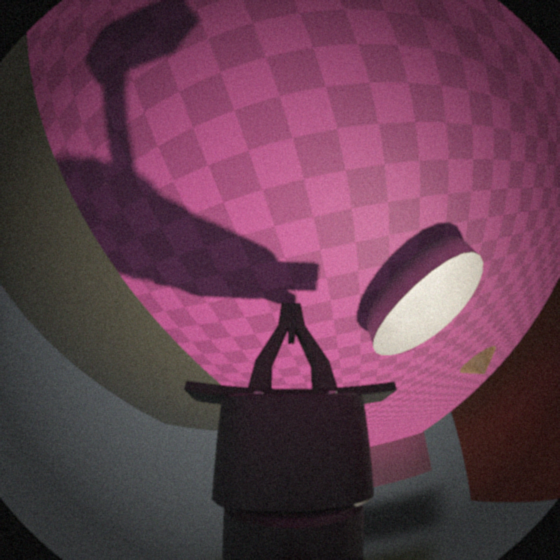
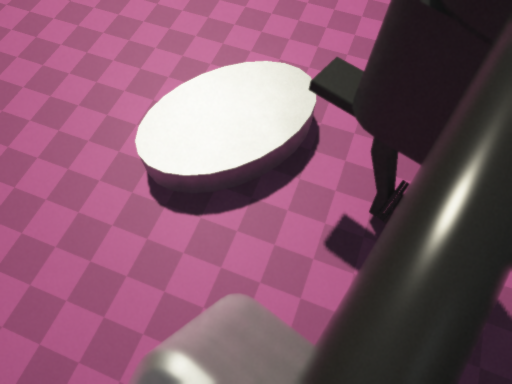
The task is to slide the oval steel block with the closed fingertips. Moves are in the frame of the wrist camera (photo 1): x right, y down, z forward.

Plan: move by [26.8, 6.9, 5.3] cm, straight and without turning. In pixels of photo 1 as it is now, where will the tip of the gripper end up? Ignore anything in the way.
[481, 343]

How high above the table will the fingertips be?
0.5 cm

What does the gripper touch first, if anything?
The oval steel block
